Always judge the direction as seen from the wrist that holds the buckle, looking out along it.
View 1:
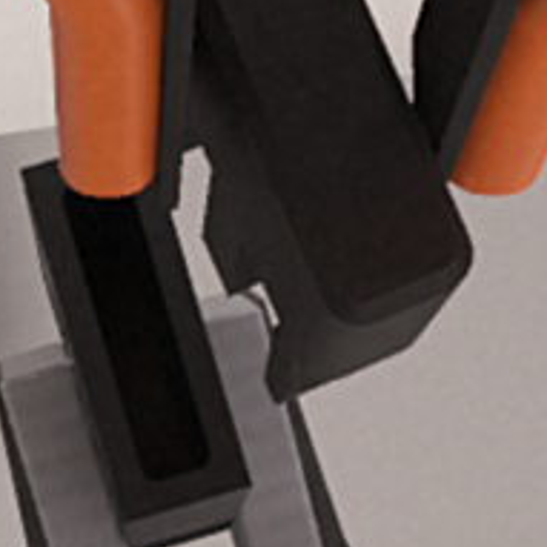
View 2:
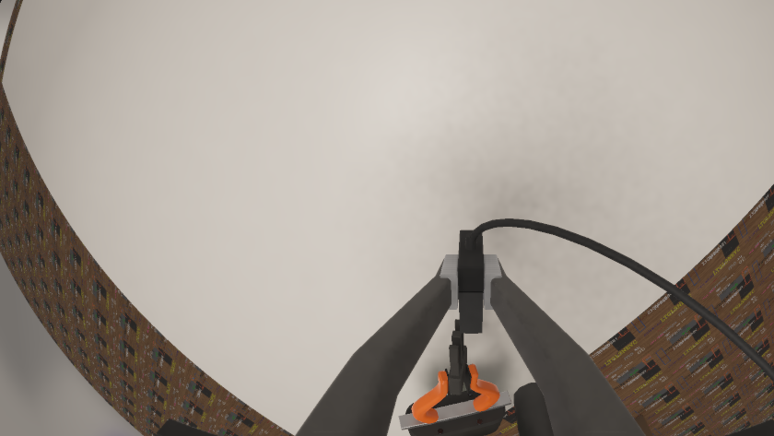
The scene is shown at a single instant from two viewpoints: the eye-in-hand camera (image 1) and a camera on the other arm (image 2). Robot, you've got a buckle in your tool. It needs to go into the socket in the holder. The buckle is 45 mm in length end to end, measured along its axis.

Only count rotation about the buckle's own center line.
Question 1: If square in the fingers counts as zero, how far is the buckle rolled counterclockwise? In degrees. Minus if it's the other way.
23.8
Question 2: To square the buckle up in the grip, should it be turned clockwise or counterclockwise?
clockwise
